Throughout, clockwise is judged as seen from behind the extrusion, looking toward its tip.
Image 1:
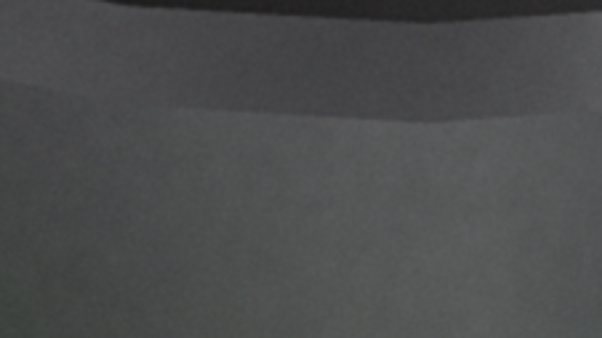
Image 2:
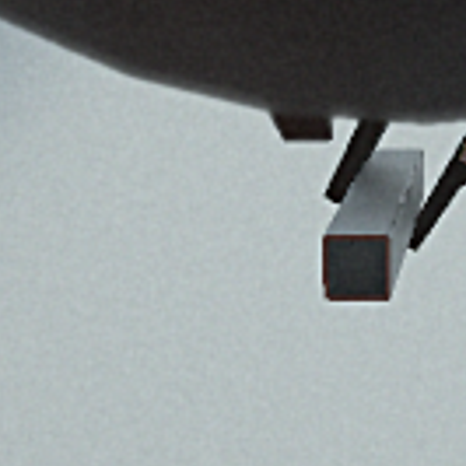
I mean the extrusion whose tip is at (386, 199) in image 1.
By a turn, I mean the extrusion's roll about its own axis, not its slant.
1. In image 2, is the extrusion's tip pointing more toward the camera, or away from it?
Toward
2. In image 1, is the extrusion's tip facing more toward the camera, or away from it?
Away
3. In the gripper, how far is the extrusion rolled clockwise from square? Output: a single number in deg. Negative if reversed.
30
